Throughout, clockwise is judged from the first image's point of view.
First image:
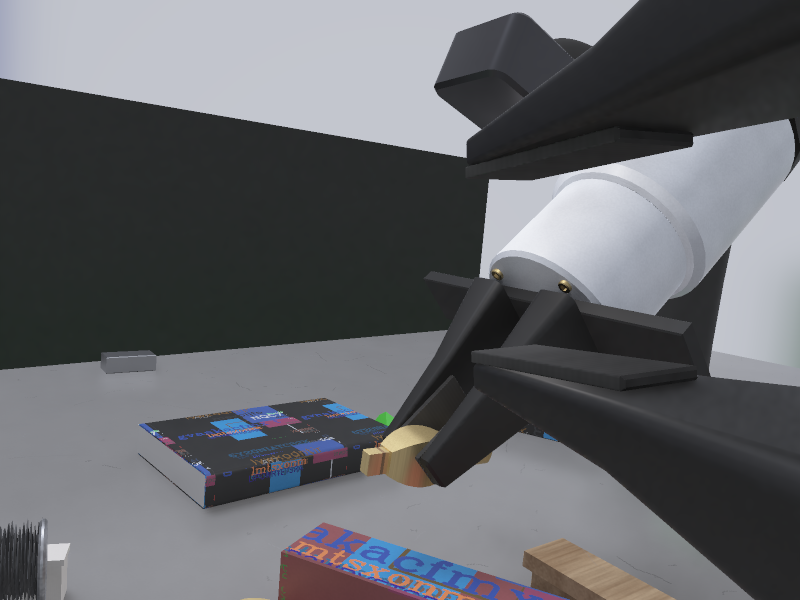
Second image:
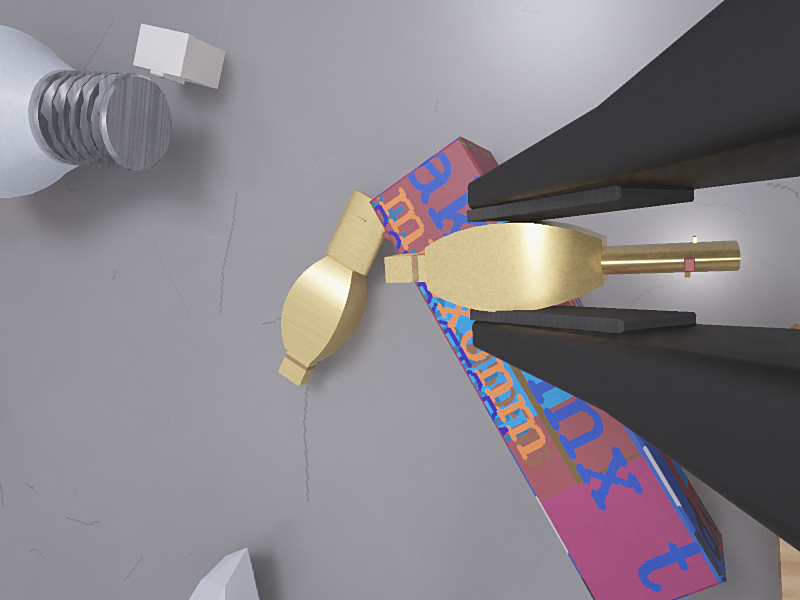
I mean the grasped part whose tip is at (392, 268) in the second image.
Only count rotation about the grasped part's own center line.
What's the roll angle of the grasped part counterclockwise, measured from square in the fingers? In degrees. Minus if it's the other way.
-4
